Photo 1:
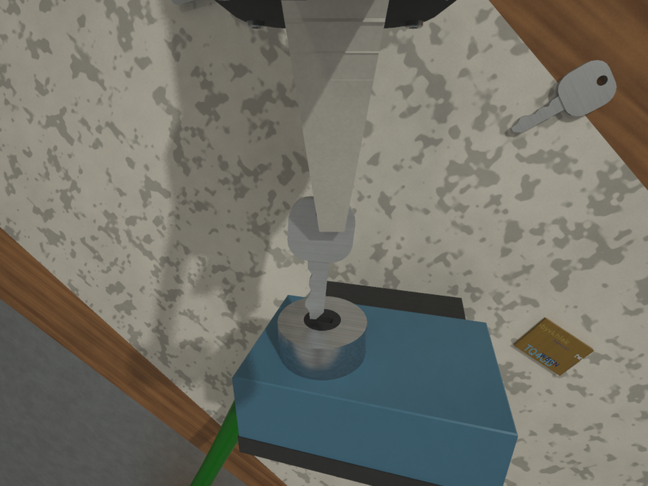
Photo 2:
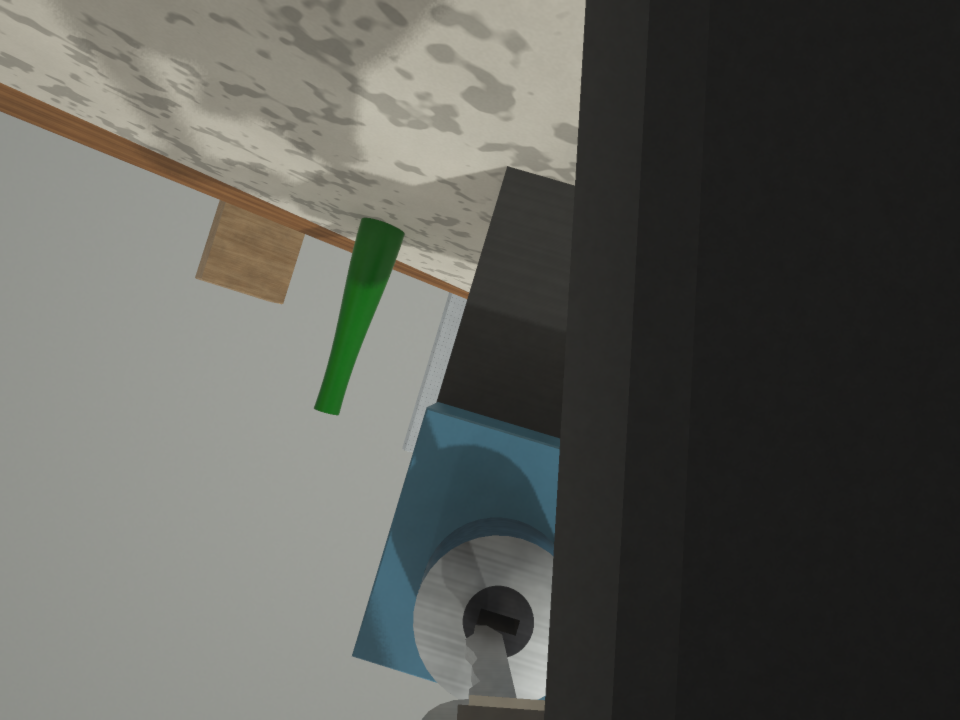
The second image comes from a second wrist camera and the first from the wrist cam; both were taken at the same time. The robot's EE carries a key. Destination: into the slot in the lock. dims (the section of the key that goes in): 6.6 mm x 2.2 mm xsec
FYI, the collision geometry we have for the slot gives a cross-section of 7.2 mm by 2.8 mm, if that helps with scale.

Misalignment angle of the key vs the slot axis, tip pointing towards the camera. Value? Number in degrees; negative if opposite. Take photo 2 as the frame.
1
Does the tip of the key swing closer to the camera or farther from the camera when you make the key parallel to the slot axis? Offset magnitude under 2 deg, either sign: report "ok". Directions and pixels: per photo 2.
ok
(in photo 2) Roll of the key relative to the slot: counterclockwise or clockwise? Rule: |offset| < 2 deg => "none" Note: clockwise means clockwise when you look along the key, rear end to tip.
Counterclockwise
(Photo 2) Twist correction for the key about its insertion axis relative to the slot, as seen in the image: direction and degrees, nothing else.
clockwise 13°
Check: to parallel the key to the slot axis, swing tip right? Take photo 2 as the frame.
Yes
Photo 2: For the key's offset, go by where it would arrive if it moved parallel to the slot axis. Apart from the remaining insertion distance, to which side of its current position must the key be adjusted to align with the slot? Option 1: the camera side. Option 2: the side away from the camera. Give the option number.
1
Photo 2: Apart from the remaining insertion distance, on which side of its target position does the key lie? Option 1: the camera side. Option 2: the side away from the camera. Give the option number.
2
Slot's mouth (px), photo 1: (322, 319)
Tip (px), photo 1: (313, 317)
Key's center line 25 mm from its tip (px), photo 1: (319, 249)
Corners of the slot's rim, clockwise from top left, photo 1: (313, 315), (333, 318), (331, 323), (310, 320)
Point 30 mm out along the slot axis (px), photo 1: (322, 236)
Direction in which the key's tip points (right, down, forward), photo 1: [-0.09, 0.91, 0.40]
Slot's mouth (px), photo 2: (498, 621)
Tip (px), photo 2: (480, 631)
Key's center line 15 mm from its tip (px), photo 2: (488, 682)
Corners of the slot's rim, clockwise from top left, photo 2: (481, 608), (520, 620), (515, 635), (476, 623)
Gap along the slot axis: 1.6 mm
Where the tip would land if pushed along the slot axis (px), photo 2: (480, 627)
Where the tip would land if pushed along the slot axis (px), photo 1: (313, 321)
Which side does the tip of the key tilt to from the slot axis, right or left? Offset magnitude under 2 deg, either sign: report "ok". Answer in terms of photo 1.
Left
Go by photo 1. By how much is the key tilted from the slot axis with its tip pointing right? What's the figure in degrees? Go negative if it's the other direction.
-5
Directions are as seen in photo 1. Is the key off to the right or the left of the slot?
It's off to the left.
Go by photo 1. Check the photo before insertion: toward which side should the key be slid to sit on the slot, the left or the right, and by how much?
The right, 3.1 mm
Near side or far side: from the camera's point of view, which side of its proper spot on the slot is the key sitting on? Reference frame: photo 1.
Near side
